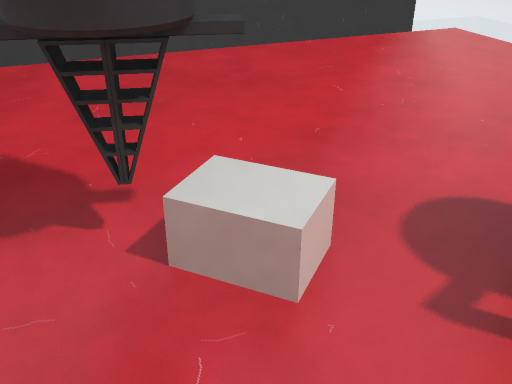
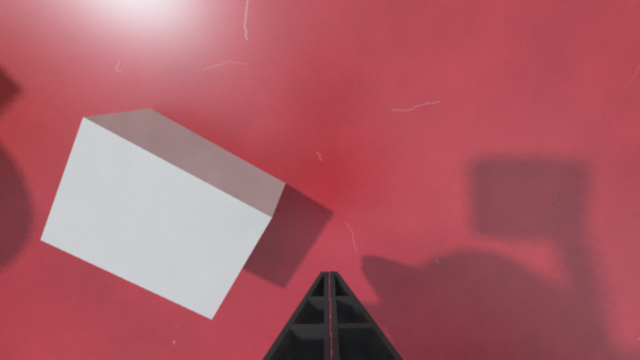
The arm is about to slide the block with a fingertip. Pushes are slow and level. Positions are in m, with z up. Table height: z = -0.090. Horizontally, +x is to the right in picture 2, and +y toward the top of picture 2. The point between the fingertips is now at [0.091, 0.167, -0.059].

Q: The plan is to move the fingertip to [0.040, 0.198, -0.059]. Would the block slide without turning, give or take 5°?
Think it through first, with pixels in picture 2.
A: The push goes from [329, 281] to [178, 201].
In picture 2, it goes mostly left.
The center of mass is at [179, 207]. Projected to the push's height, it's at [162, 222].
The push's line passes above the center of mass.
Pushing left, above the center of mass, turns it counterclockwise.
Answer: No
